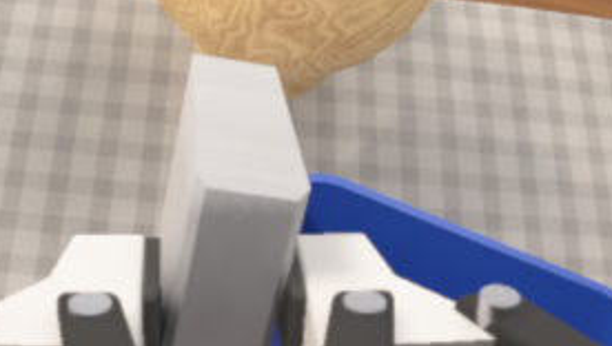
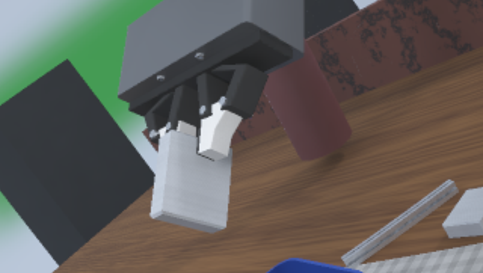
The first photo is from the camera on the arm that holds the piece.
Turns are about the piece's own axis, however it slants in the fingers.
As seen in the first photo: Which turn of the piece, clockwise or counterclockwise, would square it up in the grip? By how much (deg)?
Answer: counterclockwise, 10 degrees
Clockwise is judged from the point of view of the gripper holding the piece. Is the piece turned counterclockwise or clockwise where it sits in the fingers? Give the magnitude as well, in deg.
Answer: clockwise, 10 degrees
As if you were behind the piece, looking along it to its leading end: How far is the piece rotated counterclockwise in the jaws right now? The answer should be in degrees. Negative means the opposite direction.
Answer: -10
